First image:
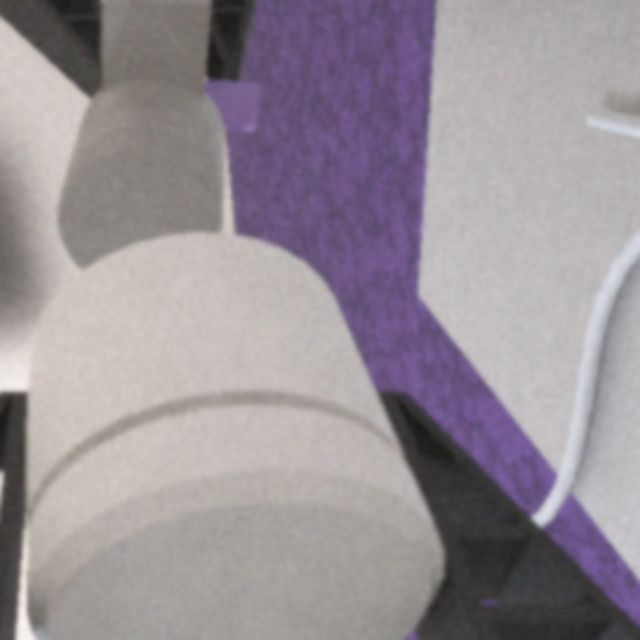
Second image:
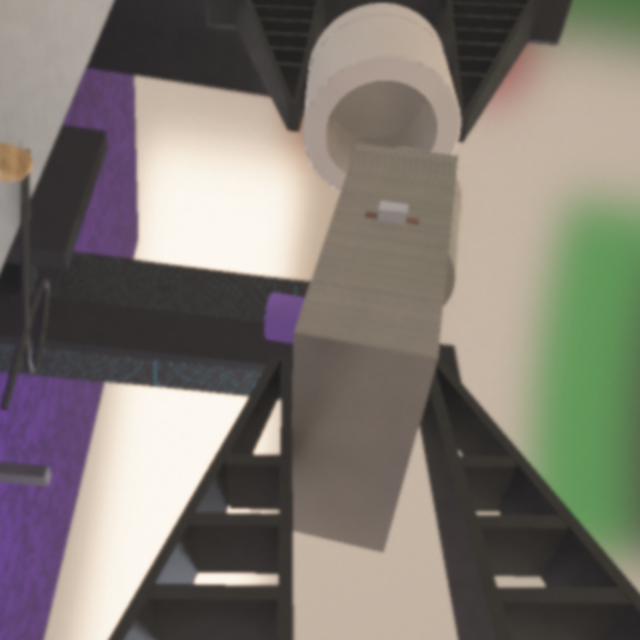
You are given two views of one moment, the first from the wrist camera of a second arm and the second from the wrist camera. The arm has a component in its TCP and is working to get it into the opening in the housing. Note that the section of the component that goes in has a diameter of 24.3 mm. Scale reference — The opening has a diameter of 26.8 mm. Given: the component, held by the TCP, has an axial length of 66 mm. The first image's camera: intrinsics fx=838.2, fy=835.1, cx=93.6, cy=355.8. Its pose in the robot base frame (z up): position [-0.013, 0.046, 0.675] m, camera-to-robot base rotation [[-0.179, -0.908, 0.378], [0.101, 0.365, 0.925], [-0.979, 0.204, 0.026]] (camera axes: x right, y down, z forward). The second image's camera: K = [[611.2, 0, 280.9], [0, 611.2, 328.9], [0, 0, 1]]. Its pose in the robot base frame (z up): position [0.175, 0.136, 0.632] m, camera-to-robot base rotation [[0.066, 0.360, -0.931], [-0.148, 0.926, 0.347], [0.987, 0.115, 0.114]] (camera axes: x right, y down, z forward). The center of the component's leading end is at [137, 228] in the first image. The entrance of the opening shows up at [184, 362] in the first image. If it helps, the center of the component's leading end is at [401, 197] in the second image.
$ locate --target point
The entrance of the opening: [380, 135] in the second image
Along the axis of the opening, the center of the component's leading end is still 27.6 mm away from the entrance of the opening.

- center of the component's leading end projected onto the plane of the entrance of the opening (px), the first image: [159, 357]
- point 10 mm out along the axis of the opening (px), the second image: [382, 156]
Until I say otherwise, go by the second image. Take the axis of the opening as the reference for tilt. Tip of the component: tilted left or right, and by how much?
Right by 10°
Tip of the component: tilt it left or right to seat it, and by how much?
Left by 10°
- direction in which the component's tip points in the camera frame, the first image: [-0.12, 0.67, -0.73]
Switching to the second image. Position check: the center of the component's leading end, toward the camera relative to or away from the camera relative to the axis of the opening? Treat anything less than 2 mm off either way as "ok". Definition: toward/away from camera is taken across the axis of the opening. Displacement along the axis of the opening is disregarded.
ok
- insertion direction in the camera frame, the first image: [0.05, 0.67, -0.74]
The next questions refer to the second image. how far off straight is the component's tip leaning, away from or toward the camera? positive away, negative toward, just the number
+3°
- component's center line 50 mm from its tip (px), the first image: [161, 80]
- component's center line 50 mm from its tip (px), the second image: [365, 376]
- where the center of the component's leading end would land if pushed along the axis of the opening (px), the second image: [393, 131]
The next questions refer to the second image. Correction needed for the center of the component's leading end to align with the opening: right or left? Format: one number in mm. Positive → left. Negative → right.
3
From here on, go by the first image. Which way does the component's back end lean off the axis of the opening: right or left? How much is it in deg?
right, 10°
